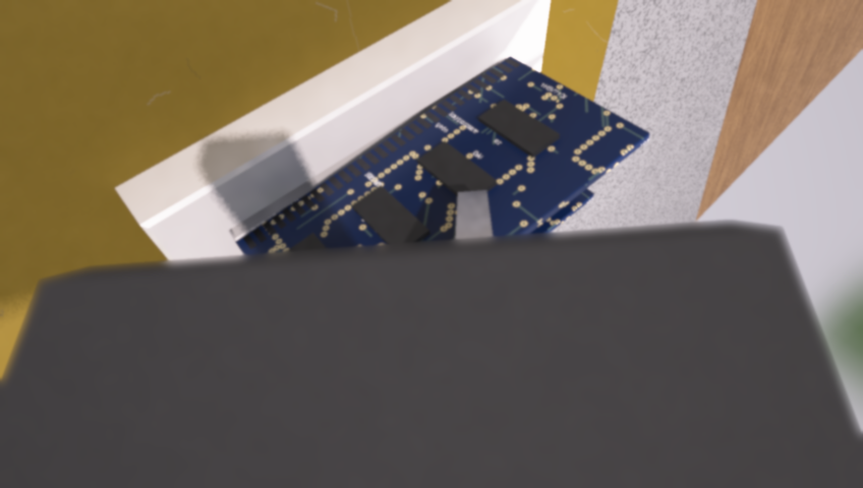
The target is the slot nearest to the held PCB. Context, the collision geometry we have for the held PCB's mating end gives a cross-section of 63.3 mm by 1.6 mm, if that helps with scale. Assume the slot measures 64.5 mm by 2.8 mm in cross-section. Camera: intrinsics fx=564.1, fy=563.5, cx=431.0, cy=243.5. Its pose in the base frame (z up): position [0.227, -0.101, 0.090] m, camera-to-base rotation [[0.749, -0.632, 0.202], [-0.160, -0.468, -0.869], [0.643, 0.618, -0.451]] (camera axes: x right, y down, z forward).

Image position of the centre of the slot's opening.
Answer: (383, 140)

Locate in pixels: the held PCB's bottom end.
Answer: (382, 144)

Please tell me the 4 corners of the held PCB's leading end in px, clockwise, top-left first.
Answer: (240, 237), (505, 58), (506, 64), (244, 243)

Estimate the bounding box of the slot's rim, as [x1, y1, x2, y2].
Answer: [230, 57, 507, 239]

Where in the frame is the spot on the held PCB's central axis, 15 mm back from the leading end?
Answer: (430, 185)

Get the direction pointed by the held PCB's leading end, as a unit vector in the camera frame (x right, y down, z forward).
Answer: [-0.59, -0.56, 0.58]

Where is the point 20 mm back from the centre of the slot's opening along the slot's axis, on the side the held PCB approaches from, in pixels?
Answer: (453, 202)

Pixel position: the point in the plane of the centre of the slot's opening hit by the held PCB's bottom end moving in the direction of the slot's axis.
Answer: (378, 140)

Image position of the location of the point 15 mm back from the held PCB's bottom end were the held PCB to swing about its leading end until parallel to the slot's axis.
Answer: (434, 191)

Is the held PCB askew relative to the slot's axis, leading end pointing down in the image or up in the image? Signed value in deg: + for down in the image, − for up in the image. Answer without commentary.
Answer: 1

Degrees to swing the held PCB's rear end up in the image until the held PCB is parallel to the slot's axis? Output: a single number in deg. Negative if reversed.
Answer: -1

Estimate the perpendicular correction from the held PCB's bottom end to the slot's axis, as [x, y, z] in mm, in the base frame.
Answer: [1.0, -0.9, 0.0]

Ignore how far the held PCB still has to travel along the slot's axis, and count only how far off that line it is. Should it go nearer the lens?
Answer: No

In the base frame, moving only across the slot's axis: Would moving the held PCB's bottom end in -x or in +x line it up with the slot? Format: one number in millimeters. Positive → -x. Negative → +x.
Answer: -1.0

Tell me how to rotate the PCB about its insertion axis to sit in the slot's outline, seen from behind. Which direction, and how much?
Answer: Clockwise, 5 degrees

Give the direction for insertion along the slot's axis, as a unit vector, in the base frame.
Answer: [0.00, 0.00, -1.00]

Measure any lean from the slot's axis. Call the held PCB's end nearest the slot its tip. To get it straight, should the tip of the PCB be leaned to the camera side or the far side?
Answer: Lean it 8° to the camera side.

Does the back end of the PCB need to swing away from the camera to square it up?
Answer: Yes

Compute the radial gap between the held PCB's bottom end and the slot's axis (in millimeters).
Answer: 1.4
